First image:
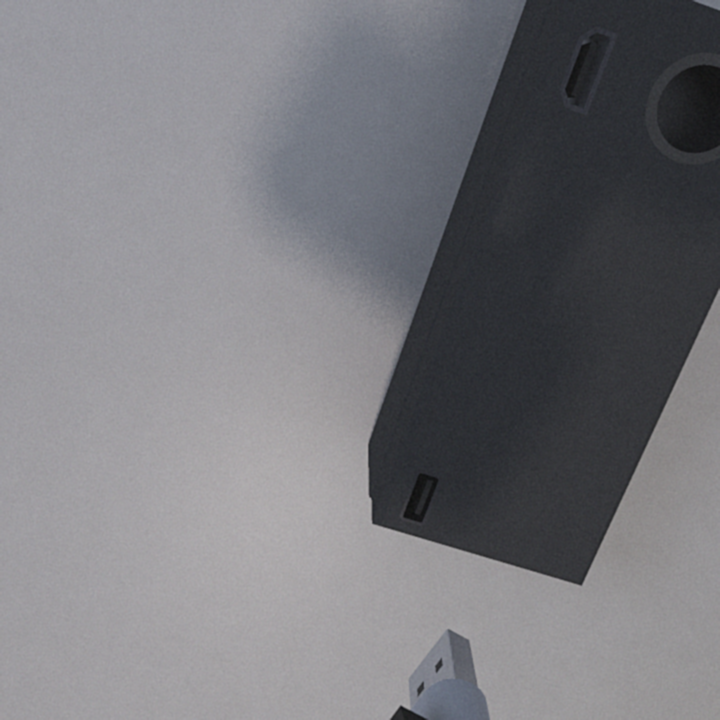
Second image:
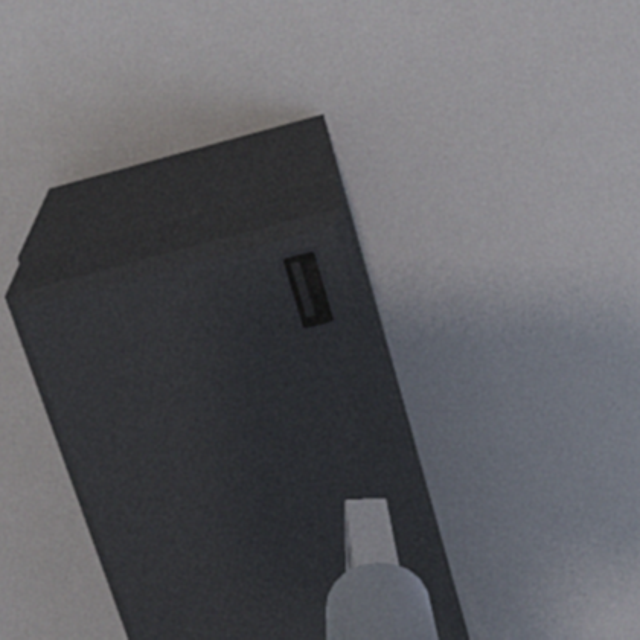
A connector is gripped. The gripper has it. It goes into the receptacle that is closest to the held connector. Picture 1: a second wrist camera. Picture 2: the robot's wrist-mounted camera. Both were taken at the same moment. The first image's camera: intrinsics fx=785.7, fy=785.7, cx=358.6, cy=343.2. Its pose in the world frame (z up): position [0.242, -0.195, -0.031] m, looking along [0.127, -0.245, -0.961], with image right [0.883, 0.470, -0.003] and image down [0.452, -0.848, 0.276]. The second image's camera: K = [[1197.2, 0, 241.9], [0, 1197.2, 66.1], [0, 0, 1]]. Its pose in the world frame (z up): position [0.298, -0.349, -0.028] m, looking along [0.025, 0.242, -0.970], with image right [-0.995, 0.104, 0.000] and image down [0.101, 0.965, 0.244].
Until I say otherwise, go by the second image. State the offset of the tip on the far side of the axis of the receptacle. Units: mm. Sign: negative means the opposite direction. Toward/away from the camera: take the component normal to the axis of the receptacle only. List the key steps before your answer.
The second image: tip at [365, 547], receptacle at [308, 290]
The first image: tip at [438, 659], receptacle at [420, 498]
Let g be the gap along the axis, d the offset away from the second image's camera, and s the offset to the right in the second image
s ≈ 2.6 mm
In the second image it looks 28.0 mm out along the axis: 0.42 g + 0.91 d - 0.01 s = 28.0
In the first image it looks 26.4 mm out along the axis: 0.46 g - 0.73 d - 0.51 s = 26.4
Solving: g = 63.0 mm, d = 1.7 mm
=> 1.7
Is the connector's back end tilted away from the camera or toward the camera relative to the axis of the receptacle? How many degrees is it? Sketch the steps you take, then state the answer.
If it were straight, the connector would be seen about 36° from end-on
It's seen about 35° from end-on
Its back end leans 36 - 35 = 1° toward the camera, so its tip points away from the camera
=> 1° toward
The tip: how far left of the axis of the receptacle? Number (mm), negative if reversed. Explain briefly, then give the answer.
Tip at [365, 547], receptacle at [308, 290]
Gap along the axis ≈ 62.9 mm
Pushed straight in, it lands at [326, 298]
Its miss has a component of 16.5 px right
Scale that way ≈ 6.26 px/mm
Offset = 16.5 / 6.26 = 2.6 mm
=> -2.6
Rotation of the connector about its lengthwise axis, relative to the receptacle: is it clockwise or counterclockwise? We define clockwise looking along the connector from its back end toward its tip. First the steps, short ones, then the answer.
Across its tip, its midline runs from [345, 547] to [386, 546]
Matched to the receptacle, that would run from [345, 552] to [385, 542]
So it's rolled about 14° clockwise
=> clockwise
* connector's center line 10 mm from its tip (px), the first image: [444, 703]
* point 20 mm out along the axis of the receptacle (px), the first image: [427, 540]
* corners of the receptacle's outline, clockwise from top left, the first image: [419, 472], [439, 478], [422, 523], [402, 517]
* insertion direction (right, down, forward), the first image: [0.00, -0.28, 0.96]
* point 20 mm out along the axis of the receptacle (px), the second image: [316, 349]
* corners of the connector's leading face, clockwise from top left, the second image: [344, 498], [385, 497], [387, 594], [346, 596]
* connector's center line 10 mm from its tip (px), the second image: [375, 608]
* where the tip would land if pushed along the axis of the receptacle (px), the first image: [414, 487]
